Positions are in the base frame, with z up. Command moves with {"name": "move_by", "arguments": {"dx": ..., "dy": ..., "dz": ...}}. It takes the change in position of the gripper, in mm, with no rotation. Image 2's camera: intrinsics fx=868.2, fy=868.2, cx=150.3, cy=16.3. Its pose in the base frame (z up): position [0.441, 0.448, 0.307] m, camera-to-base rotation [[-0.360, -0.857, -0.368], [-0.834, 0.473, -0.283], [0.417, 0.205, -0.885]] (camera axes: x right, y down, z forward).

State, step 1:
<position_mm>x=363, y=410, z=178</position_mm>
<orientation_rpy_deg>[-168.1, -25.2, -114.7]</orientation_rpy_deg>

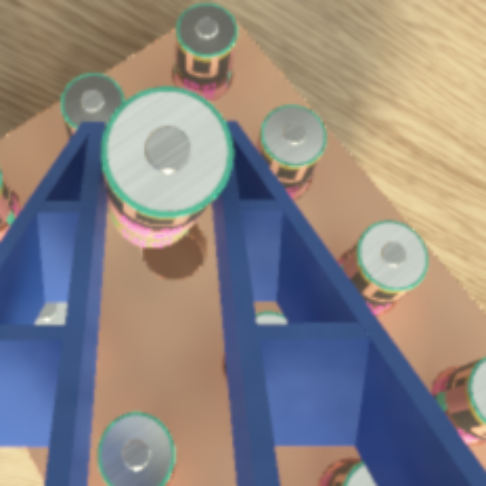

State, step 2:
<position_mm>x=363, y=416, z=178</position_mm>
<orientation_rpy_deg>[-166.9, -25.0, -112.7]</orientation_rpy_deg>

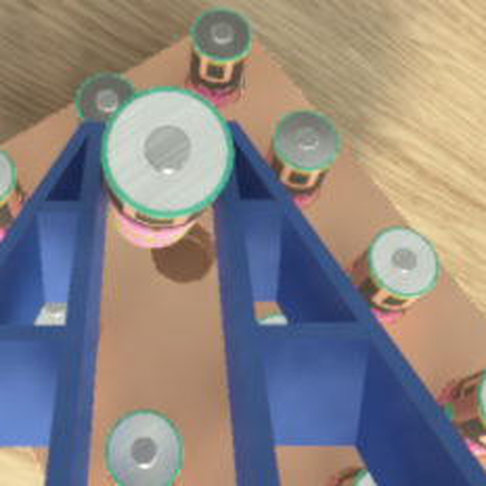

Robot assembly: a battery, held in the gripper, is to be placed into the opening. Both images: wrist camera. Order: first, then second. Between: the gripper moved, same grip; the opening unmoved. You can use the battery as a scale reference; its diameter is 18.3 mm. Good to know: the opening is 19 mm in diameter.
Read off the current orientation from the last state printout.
[-166.9, -25.0, -112.7]
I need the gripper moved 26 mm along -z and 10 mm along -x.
{"name": "move_by", "arguments": {"dx": -10, "dy": 0, "dz": -26}}
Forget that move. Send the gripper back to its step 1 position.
{"name": "move_by", "arguments": {"dx": 0, "dy": -6, "dz": 0}}
